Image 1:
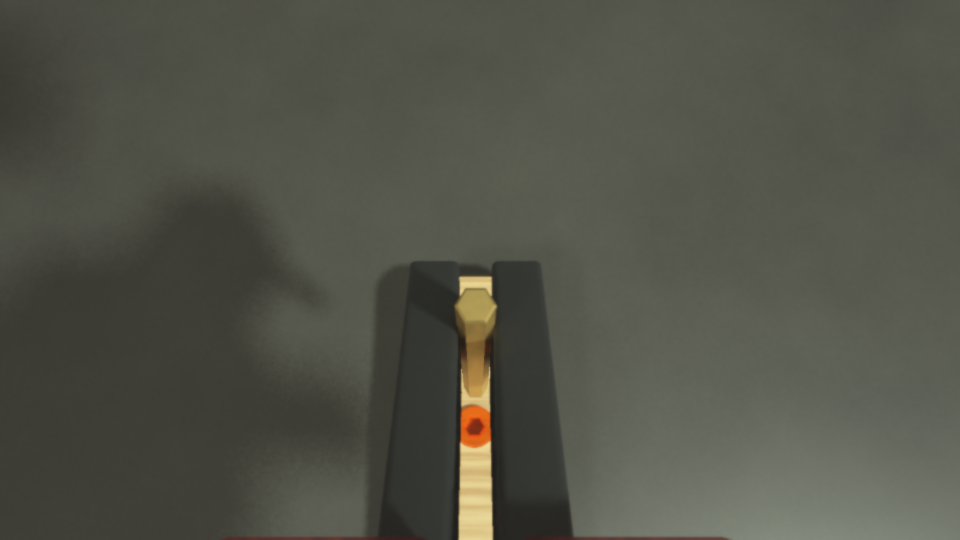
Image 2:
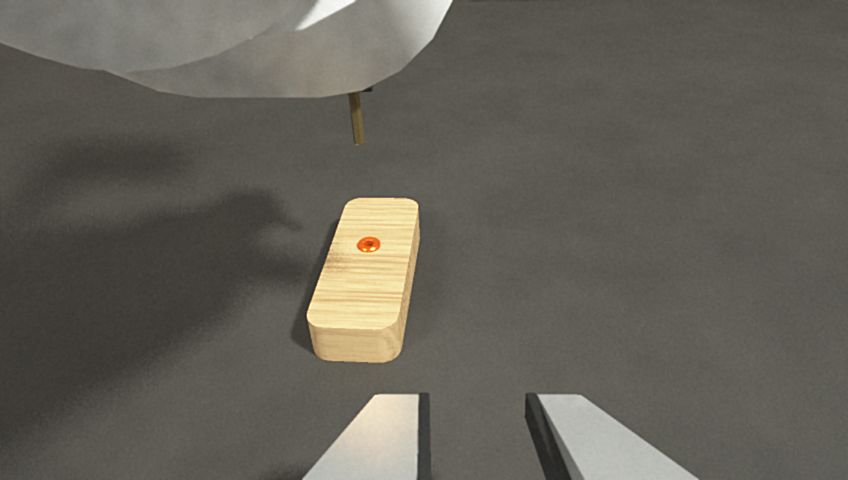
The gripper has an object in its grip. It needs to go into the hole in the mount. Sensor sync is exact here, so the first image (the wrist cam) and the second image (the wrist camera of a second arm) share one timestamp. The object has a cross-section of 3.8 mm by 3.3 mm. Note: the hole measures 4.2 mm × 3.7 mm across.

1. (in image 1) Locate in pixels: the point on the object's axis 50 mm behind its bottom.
(475, 308)
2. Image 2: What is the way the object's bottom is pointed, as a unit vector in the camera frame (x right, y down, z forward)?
[0.04, 0.80, 0.59]
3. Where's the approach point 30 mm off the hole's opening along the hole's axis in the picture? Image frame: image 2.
(360, 173)
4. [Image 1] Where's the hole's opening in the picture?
(474, 426)
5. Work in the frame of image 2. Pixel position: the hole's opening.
(368, 242)
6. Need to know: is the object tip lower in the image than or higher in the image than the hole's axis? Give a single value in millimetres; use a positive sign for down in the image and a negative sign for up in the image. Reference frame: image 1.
-2
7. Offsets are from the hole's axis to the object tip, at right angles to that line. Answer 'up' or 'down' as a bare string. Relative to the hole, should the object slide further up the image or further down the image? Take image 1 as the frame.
down
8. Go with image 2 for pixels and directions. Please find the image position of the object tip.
(359, 143)
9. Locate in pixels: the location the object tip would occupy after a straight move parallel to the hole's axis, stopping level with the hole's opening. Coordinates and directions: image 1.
(475, 414)
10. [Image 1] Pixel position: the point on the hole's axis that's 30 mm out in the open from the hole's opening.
(474, 410)
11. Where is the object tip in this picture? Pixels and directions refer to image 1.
(475, 387)
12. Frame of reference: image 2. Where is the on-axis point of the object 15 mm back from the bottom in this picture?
(354, 101)
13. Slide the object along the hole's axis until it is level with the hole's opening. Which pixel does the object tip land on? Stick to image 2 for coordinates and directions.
(370, 238)
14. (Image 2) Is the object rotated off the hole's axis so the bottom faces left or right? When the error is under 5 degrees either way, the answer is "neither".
neither
